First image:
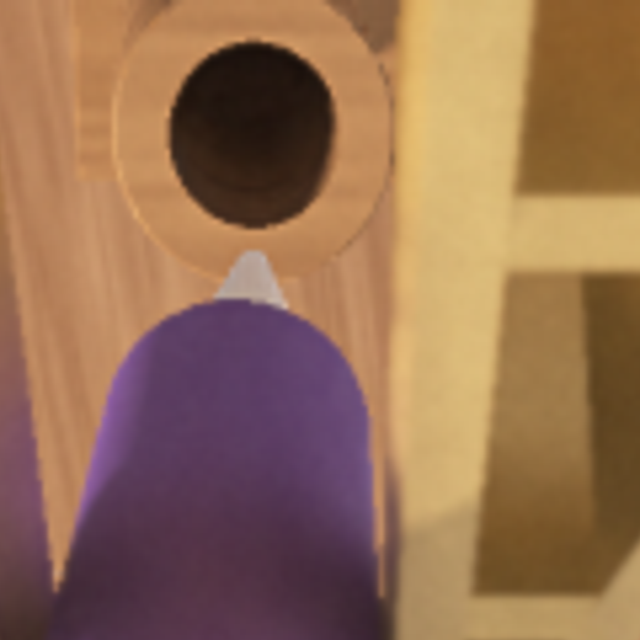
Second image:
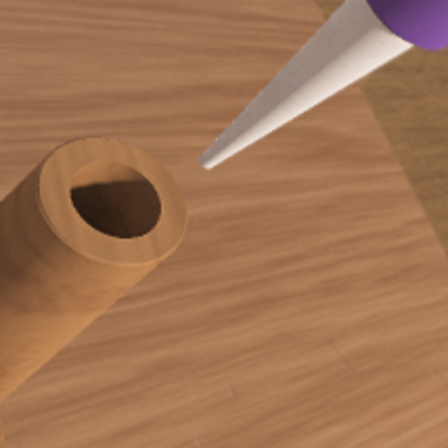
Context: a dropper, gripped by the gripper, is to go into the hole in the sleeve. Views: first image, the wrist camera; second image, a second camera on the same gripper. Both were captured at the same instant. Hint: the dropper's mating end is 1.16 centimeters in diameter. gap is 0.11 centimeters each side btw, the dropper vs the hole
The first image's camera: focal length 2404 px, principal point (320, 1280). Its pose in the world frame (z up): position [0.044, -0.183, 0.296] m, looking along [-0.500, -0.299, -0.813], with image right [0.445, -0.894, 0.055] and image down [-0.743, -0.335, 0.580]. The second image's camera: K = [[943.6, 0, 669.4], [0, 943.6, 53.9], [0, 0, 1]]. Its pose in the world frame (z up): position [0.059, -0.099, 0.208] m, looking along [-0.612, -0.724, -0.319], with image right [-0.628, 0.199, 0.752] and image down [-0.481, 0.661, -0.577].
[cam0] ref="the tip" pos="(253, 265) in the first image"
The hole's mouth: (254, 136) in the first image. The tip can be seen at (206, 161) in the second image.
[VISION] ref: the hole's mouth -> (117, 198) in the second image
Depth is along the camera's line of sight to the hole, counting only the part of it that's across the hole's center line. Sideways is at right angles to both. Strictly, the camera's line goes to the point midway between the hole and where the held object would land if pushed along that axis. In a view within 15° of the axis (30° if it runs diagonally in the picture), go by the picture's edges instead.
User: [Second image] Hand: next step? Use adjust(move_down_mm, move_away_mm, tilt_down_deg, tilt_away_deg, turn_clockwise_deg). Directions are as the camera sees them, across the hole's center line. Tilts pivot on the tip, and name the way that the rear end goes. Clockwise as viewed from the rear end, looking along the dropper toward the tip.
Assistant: adjust(-4.9, -5.1, -2, 2, 0)
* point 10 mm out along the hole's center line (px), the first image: (258, 162)
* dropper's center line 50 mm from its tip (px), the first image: (234, 460)
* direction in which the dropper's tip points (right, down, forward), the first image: [0.00, -0.58, 0.81]
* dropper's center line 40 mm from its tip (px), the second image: (379, 21)
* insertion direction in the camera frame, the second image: [-0.75, 0.58, 0.32]
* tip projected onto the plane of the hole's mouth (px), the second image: (161, 202)
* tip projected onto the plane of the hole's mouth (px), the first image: (248, 230)

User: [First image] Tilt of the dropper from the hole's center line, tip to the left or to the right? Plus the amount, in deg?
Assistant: right, 3.2 deg
